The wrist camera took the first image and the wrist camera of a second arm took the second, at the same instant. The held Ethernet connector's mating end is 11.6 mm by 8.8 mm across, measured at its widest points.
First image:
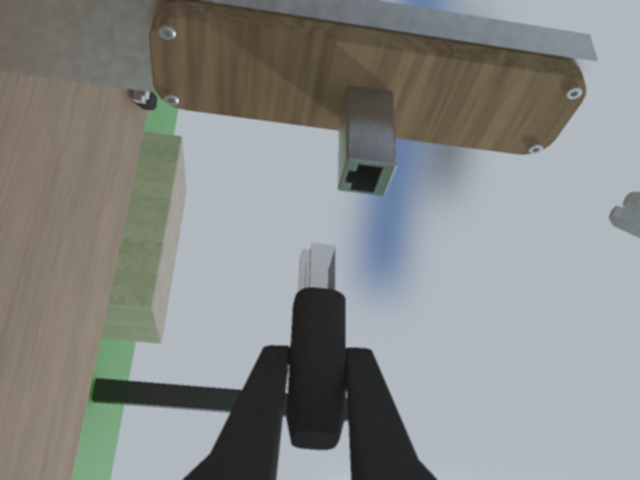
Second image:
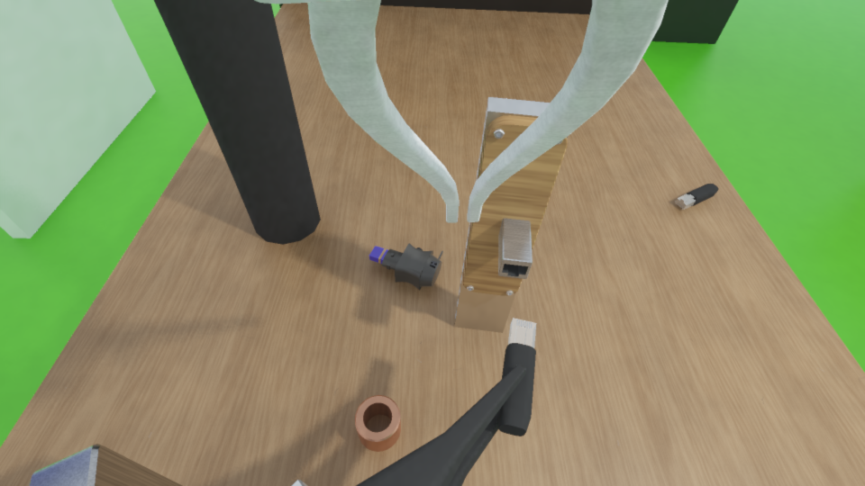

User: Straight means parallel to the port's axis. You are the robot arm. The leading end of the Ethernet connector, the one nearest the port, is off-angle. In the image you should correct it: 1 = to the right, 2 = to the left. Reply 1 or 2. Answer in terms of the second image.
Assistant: 2
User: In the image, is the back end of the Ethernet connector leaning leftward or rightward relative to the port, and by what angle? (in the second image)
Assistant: Leftward, 6°
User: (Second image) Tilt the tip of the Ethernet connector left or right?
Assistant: Left
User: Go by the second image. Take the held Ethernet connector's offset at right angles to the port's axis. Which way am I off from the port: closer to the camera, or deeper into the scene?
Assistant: Deeper into the scene.
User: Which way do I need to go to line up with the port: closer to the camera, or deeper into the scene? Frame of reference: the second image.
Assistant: Closer to the camera.
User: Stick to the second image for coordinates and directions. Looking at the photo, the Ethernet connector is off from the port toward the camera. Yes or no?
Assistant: No
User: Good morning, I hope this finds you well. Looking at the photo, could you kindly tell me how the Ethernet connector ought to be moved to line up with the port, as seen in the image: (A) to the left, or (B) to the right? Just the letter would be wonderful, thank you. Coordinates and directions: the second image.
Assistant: A
